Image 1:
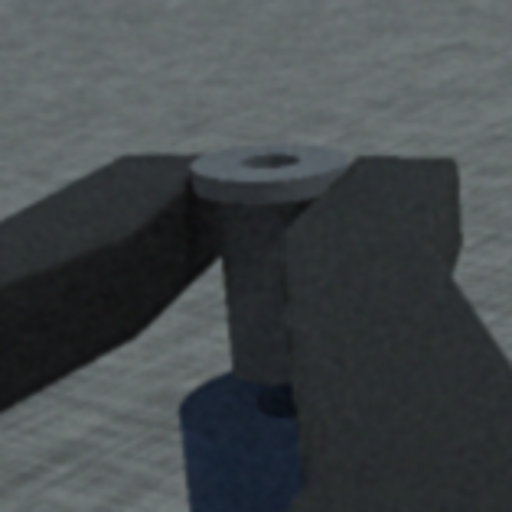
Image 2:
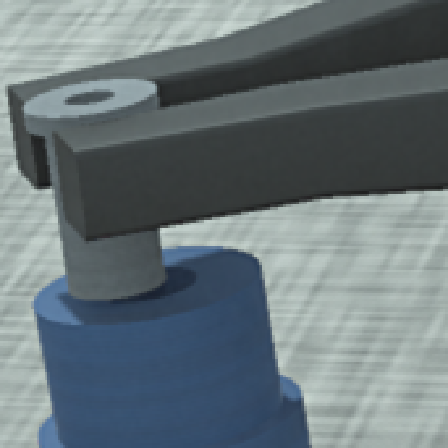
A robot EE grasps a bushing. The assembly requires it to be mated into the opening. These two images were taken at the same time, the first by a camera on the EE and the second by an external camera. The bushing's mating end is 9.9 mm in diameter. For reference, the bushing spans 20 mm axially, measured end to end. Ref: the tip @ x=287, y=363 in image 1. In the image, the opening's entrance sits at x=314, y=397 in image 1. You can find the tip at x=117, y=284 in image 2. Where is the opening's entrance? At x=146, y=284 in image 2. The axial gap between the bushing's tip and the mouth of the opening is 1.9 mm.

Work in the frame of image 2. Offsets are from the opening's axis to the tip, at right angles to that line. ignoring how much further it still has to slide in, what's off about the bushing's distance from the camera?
it's too close

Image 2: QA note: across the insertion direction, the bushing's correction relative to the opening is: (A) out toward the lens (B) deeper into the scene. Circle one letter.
B

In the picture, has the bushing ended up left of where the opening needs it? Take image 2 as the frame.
Yes

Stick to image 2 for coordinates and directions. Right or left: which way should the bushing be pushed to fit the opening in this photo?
It should be pushed to the right.

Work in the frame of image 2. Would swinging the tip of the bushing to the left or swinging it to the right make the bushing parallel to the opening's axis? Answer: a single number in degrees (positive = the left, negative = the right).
-1.4
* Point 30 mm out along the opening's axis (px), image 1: x=288, y=73
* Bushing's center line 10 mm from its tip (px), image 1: x=279, y=263
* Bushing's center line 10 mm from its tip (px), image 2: x=103, y=190
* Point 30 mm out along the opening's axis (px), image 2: x=97, y=2
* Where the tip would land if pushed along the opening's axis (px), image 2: x=120, y=301
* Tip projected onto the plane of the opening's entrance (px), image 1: x=289, y=382
